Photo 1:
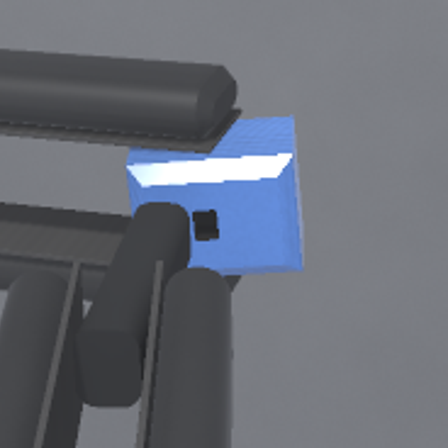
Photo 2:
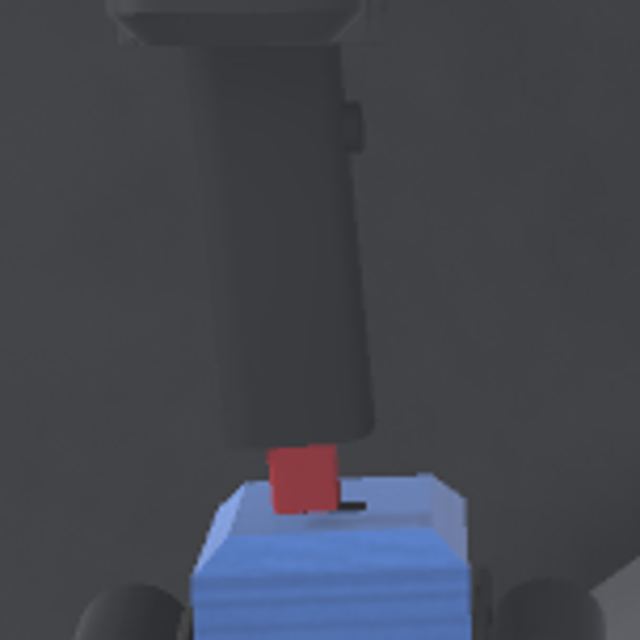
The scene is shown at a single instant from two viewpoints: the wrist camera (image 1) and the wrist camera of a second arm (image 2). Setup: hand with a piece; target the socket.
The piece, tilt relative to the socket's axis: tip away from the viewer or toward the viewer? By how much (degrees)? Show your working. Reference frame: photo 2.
If it were straight, the piece would be seen about 79° from end-on
It's seen about 75° from end-on
Its rear end leans 79 - 75 = 4° toward the viewer, so its tip points away from the viewer
Answer: away, 4 deg
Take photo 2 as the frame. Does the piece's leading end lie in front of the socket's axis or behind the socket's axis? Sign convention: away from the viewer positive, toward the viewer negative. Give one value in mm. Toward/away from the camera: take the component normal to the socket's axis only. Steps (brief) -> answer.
Photo 2: tip at (307, 506), socket at (332, 507)
Photo 1: tip at (168, 221), socket at (205, 225)
Let g be the gap along the axis, d the offset away from photo 2's camera, and s the offset to the right in photo 2
s ≈ -1.6 mm
In photo 2 it looks 0.1 mm out along the axis: 0.98 g + 0.2 d = 0.1
In photo 1 it looks -4.9 mm across the axis (right is positive): 0.96 d + 0.27 s = -4.9
Solving: g = 1.1 mm, d = -4.7 mm
Answer: -4.7
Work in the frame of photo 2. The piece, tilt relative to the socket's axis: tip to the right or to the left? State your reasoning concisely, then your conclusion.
Tip at (307, 506)
20 mm back along its center line: (276, 196)
If it were straight, that would be at (294, 192)
The difference has a component of 17.2 px to the left
At about 16.22 px/mm, that's 17.2 / 16.22 = 1.1 mm
Its rear end leans asin(1.1 / 20) = 3° that way, so its tip points to the right
Answer: right
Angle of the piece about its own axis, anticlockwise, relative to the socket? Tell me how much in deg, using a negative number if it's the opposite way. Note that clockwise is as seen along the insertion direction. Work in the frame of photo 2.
-4
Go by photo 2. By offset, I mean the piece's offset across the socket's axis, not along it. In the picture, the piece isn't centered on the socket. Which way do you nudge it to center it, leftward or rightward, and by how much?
Rightward, 1.6 mm
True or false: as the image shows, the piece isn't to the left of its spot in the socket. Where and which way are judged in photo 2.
False
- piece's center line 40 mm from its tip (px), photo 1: (109, 362)
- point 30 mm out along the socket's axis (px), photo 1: (190, 336)
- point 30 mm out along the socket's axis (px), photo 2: (312, 45)
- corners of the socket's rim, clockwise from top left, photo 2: (300, 503), (367, 501), (366, 511), (297, 513)
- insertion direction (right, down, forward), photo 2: [0.03, 0.99, 0.13]
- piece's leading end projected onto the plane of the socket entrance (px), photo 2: (308, 523)
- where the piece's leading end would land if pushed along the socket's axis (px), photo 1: (168, 218)
